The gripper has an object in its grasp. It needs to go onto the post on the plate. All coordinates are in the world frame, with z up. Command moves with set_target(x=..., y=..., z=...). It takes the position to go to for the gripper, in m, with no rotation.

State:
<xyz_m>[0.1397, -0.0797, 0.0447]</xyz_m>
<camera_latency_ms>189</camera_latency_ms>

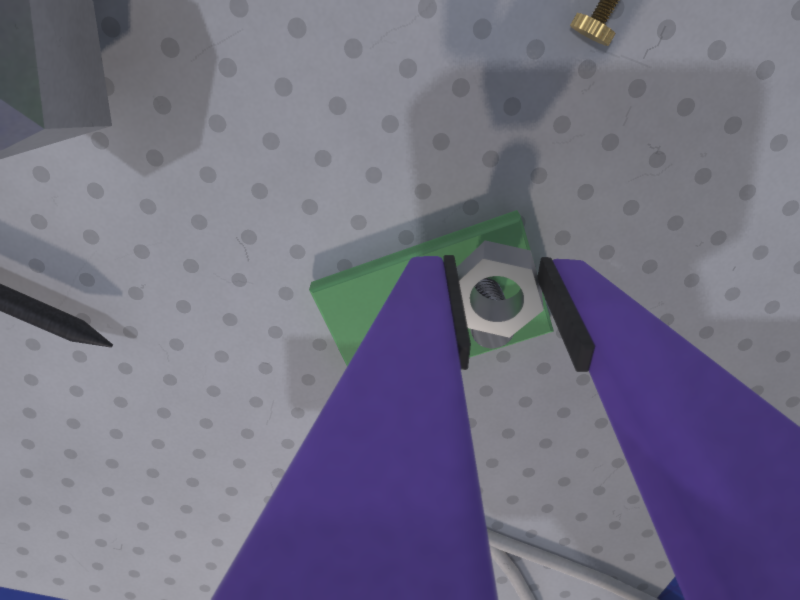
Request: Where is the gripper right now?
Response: [0.1397, -0.0797, 0.0447]

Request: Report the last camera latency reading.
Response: 189 ms

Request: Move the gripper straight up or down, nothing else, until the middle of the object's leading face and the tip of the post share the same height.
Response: set_target(x=0.1397, y=-0.0797, z=0.0434)
